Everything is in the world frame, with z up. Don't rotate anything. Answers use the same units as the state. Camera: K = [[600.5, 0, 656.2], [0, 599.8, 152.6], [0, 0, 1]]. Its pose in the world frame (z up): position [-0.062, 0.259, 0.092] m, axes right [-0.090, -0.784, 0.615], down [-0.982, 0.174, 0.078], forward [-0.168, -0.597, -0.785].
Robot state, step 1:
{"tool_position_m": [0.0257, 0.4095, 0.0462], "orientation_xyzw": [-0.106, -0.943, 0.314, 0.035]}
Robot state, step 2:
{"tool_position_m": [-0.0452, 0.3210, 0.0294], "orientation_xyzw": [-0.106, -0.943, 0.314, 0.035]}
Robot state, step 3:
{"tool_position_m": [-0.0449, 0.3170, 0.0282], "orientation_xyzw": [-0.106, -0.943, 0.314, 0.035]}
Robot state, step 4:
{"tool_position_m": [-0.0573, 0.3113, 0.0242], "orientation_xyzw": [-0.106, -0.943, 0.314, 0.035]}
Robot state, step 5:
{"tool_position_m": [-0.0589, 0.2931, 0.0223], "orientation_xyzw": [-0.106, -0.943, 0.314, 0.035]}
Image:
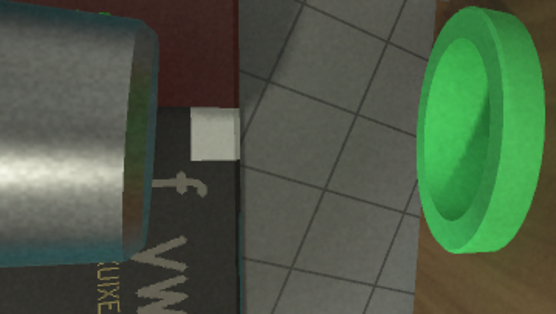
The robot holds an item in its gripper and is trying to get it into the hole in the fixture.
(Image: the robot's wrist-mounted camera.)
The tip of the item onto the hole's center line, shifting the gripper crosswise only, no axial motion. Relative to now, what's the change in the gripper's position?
[0.0027, -0.0006, -0.0016]

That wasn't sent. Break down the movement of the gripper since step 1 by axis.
[-0.0846, -0.1164, -0.0239]
